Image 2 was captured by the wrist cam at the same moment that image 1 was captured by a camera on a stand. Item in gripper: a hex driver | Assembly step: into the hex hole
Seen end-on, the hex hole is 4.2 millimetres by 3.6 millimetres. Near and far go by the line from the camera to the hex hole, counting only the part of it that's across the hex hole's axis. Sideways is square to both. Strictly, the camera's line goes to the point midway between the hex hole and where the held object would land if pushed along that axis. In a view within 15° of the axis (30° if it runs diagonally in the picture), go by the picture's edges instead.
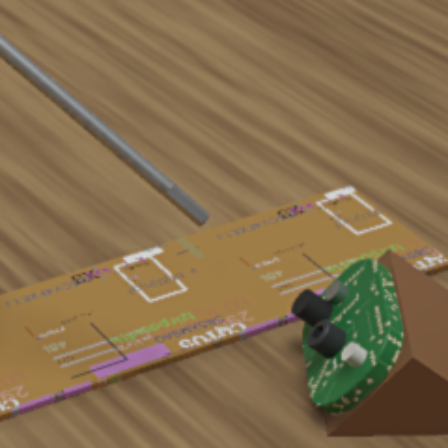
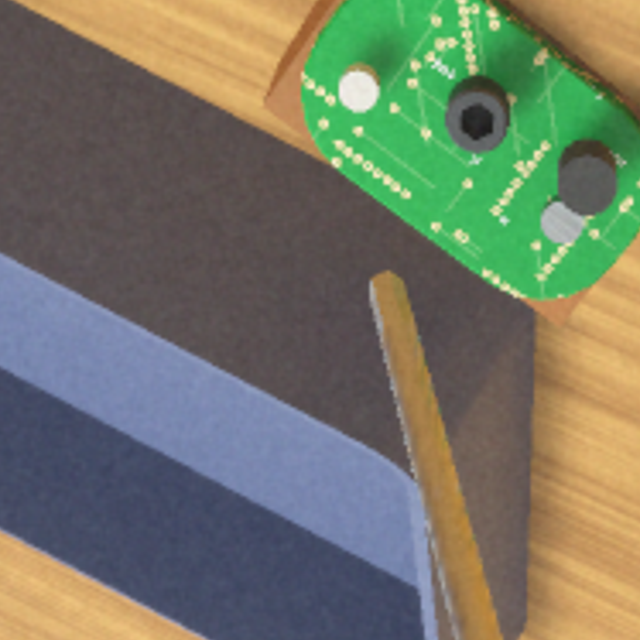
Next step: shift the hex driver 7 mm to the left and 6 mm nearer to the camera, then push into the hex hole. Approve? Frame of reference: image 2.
Not yet. That move goes the wrong way. Swing the hex driver's tail end 12.0° to the left and 7.4° nearer to the camera, pivoting on its tip. Twist it 2.4° anticlockwise, as seen from its tail end. Move the hex driver 7 mm to the right and 6 mm nearer to the camera. Then push it straight in.
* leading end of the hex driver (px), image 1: [205, 220]
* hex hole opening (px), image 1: [317, 332]
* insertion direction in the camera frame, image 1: [0.81, 0.48, 0.32]
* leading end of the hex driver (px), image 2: [385, 286]
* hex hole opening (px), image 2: [477, 121]
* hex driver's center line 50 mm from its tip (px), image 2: [465, 588]
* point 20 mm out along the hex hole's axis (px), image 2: [471, 178]
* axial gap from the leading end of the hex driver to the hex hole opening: 39 mm
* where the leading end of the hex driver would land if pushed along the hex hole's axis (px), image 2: [407, 164]
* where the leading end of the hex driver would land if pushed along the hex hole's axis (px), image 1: [345, 315]
